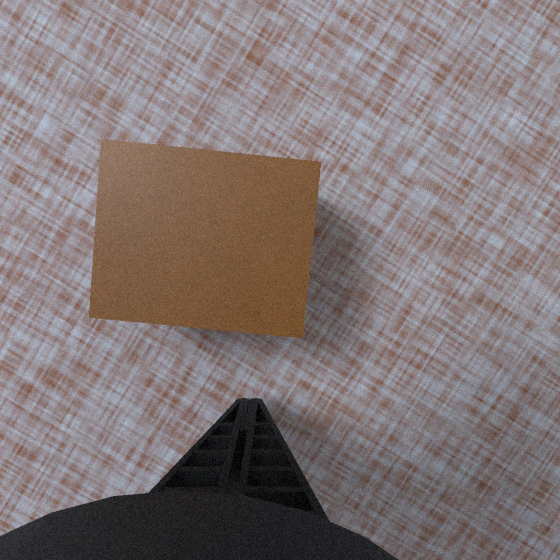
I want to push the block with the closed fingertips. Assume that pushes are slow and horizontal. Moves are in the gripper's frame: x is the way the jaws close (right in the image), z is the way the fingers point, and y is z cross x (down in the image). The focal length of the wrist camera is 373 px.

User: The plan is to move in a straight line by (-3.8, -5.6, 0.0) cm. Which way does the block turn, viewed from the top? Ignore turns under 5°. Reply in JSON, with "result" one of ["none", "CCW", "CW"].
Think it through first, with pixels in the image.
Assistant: The push goes from (249, 421) to (144, 272).
In the image, it goes mostly up.
The center of mass is at (216, 243).
The push's line passes left of the center of mass.
Pushing up, left of the center of mass, turns it clockwise.
Answer: {"result": "CW"}

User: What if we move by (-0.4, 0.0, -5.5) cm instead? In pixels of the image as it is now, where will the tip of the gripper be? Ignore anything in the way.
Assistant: (214, 528)

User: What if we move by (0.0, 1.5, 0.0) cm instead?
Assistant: (250, 460)
